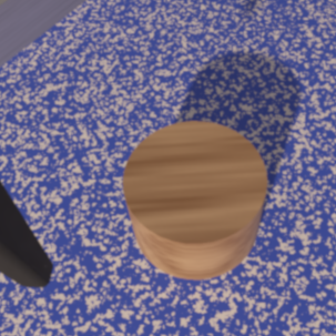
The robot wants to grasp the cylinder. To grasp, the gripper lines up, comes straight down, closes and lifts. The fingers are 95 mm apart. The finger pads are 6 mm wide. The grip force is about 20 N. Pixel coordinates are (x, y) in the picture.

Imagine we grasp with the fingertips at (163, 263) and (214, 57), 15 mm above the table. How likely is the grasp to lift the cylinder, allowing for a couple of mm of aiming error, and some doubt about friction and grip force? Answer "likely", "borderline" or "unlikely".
likely
